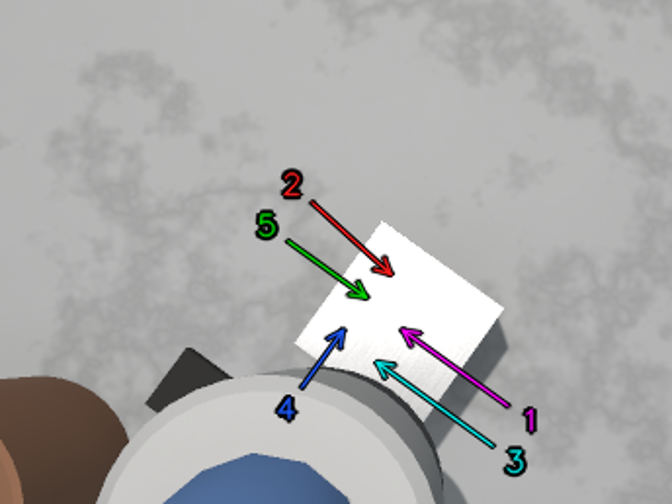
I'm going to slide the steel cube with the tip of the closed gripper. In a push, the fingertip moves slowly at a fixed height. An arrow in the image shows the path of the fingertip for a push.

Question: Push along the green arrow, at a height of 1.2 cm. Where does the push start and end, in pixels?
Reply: From (287, 241) to (366, 297)

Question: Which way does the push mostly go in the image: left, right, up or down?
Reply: right

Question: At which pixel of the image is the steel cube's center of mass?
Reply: (403, 326)

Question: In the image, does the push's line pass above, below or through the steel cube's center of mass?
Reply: Through it

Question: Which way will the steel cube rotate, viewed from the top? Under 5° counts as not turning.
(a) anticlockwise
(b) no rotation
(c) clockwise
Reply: b
